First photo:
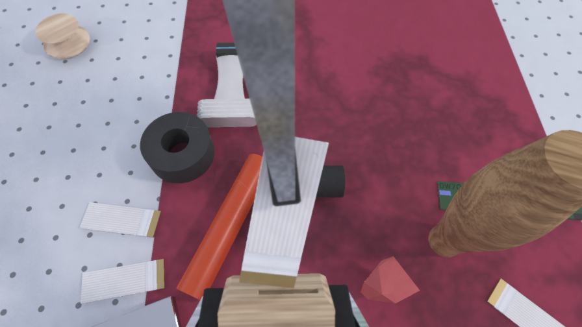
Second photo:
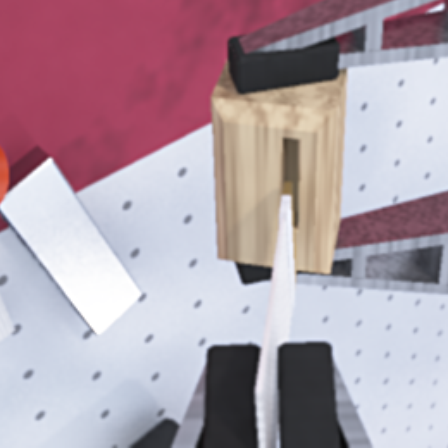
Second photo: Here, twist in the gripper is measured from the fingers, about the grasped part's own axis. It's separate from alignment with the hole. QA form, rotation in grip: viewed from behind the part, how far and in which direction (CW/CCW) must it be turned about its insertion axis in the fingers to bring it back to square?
2° CW

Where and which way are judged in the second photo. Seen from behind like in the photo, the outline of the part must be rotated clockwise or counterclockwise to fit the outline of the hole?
clockwise

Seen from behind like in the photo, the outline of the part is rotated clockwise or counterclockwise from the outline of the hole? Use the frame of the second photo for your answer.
counterclockwise

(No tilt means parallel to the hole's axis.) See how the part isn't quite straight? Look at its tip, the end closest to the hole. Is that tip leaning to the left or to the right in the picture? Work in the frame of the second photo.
Left

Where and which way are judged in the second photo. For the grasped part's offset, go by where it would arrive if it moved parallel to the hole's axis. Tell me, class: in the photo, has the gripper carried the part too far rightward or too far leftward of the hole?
It has carried it too far rightward.

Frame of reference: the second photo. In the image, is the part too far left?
No

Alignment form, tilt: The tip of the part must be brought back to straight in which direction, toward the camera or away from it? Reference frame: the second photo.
The tip must be brought back 12° toward the camera.

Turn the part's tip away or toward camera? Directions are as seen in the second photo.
toward

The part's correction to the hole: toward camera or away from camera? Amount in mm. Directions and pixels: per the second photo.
Toward camera, 5.8 mm.

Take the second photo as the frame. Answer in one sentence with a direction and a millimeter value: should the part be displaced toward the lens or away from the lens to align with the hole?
It should be displaced 5.8 mm toward the lens.

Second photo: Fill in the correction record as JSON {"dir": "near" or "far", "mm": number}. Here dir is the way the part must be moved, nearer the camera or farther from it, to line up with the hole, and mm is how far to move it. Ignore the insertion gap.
{"dir": "near", "mm": 5.8}
